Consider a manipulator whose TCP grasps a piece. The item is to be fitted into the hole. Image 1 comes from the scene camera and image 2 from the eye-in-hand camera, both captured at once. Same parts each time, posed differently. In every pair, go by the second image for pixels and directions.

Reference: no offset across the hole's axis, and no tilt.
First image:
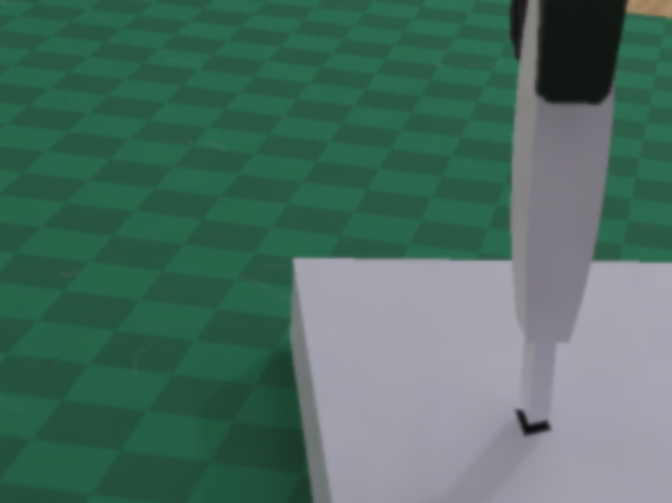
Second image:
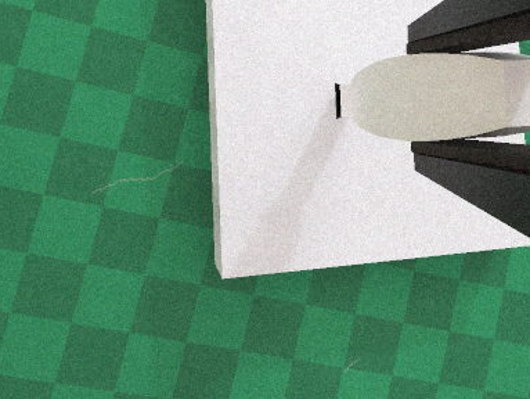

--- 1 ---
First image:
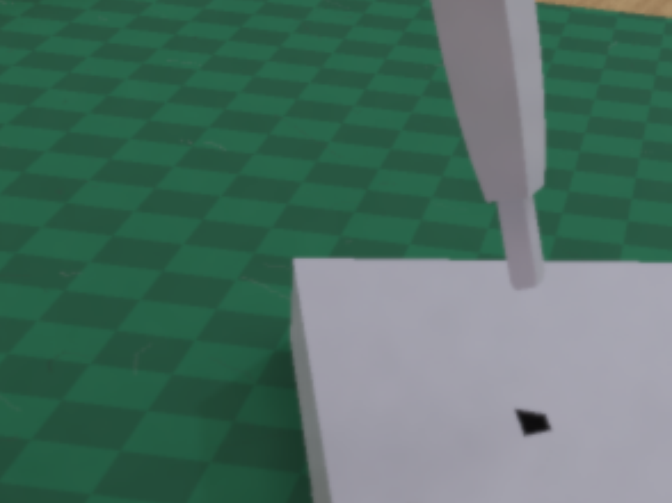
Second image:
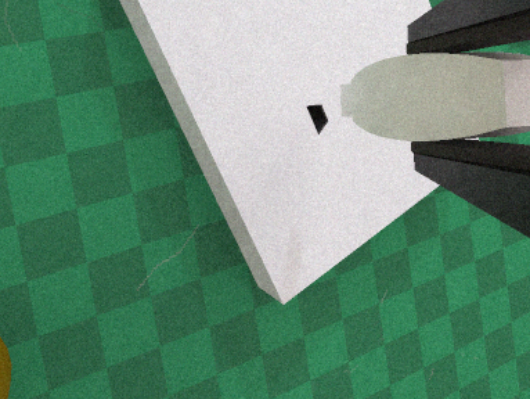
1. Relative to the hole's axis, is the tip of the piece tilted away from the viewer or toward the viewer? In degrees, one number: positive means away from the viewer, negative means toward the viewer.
16
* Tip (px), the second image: (345, 100)
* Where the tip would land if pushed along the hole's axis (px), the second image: (306, 96)

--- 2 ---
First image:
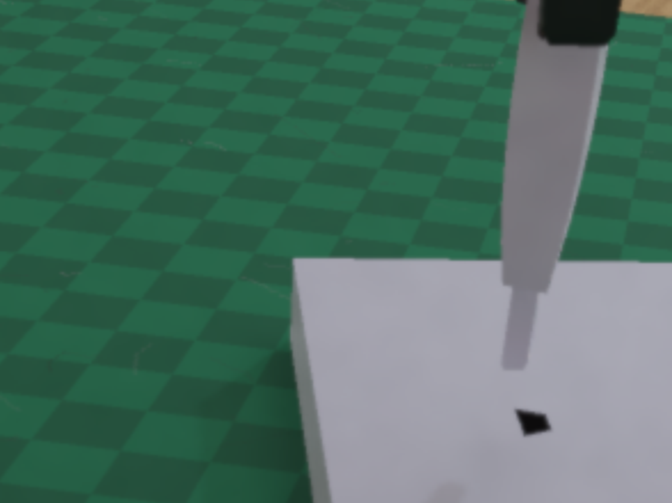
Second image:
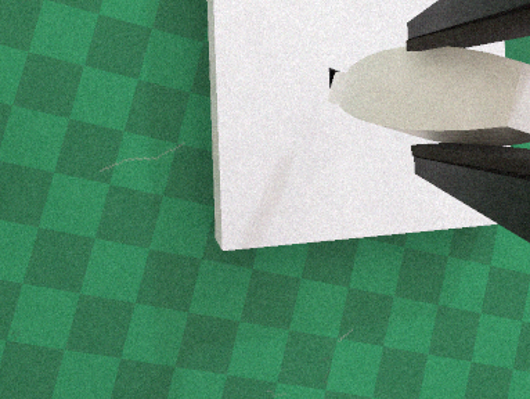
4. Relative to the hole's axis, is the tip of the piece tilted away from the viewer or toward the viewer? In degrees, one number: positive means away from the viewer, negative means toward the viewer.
-3
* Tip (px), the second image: (335, 89)
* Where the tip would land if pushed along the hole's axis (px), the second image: (324, 90)

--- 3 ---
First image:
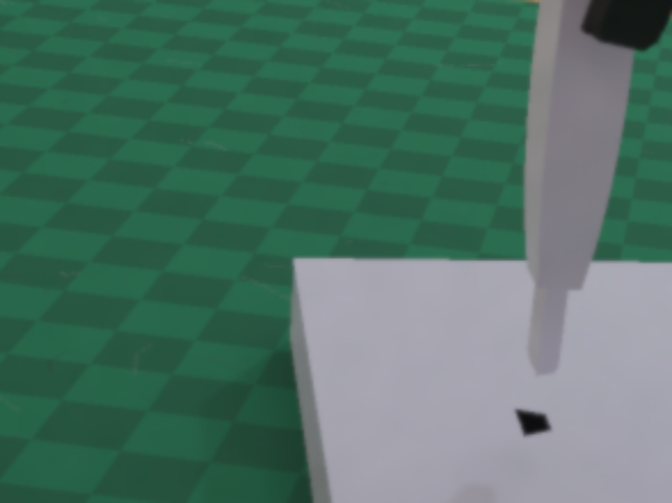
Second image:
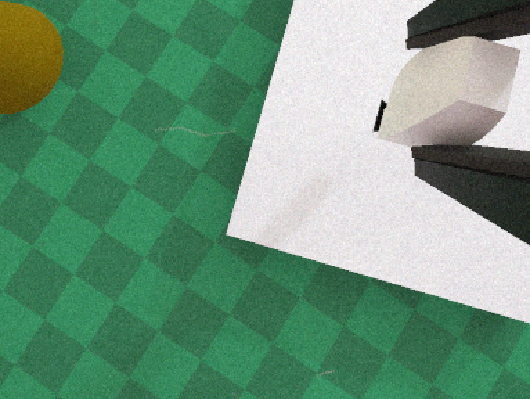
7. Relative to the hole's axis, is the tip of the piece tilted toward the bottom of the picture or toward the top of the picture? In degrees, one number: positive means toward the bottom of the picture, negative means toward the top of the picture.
2
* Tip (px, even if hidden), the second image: (386, 126)
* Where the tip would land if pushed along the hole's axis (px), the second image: (381, 128)
